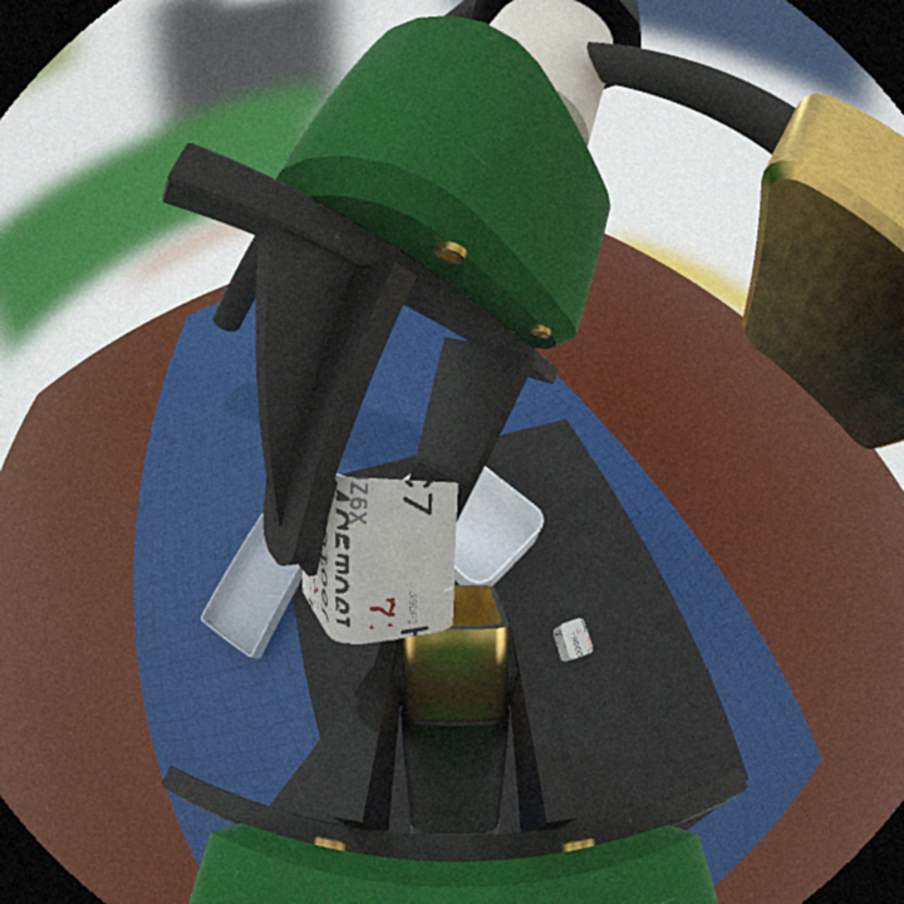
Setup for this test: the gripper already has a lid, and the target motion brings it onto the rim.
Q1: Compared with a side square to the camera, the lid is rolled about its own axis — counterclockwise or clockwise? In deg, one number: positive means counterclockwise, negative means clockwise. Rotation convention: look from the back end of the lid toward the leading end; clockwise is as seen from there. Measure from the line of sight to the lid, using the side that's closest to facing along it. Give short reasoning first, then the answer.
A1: Across its leading end, its midline runs from [313, 611] to [418, 601]
Square to the camera, that would run from [312, 604] to [424, 607]
So it's rolled about 19° counterclockwise
=> 19
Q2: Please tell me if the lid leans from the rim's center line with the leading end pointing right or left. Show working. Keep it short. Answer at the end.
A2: Leading end at [368, 607]
30 mm back along its center line: [370, 481]
If it were straight, that would be at [366, 481]
The difference has a component of 4.1 px right
At about 4.26 px/mm, that's 4.1 / 4.26 = 1.0 mm
Its back end leans asin(1.0 / 30) = 2° that way, so its leading end points left
=> Left
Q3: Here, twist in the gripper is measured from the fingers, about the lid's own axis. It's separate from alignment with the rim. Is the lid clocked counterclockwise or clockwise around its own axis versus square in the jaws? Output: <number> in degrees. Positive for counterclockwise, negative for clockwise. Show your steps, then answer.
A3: Across its leading end, its midline runs from [313, 611] to [418, 601]
Square in the fingers, that would run from [321, 618] to [407, 596]
So it's rolled about 21° clockwise
=> -21
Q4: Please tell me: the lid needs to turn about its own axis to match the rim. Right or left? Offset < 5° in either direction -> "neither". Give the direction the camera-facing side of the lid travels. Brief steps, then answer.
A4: Across its leading end, its midline runs from [313, 611] to [418, 601]
Matched to the rim, that would run from [316, 600] to [424, 611]
So it's rolled about 33° right
=> Left
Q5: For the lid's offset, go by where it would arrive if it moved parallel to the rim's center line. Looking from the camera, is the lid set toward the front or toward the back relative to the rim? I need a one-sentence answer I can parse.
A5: It is set toward the front.
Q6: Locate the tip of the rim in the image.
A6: [455, 603]
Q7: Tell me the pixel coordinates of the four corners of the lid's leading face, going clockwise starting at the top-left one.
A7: [300, 587], [388, 582], [462, 627], [334, 647]
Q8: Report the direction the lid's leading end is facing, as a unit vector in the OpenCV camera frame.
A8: [-0.03, 0.99, -0.09]
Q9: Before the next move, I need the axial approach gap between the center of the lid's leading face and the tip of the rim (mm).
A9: 0.8 mm
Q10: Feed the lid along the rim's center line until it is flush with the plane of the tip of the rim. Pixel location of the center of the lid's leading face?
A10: [368, 610]
